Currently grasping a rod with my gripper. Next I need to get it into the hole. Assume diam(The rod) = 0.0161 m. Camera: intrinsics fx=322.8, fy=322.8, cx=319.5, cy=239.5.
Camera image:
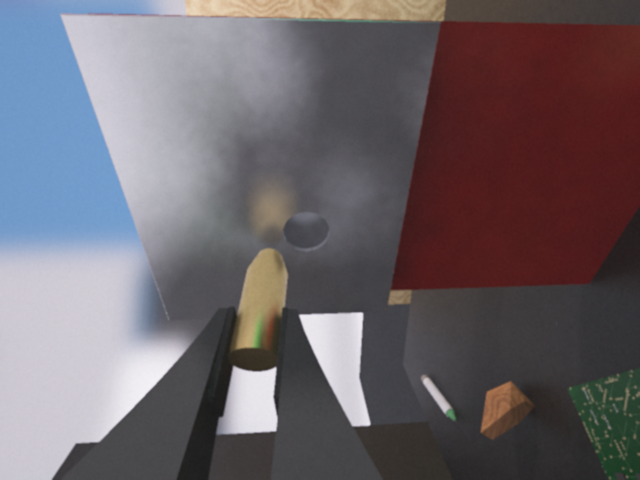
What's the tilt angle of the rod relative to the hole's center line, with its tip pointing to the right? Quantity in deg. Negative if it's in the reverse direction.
+3
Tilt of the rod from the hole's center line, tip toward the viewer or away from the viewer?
toward
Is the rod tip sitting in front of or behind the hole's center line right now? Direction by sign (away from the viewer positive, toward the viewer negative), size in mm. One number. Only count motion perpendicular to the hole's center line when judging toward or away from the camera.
+7.0
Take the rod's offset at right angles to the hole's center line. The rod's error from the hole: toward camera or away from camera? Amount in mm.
Away from camera, 7.0 mm.
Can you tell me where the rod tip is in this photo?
(270, 257)
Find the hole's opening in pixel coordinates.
(306, 232)
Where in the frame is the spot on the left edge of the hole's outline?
(283, 231)
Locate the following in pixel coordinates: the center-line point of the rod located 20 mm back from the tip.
(264, 295)
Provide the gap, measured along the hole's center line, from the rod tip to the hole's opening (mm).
9.1
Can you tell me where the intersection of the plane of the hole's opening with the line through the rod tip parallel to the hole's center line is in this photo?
(271, 244)
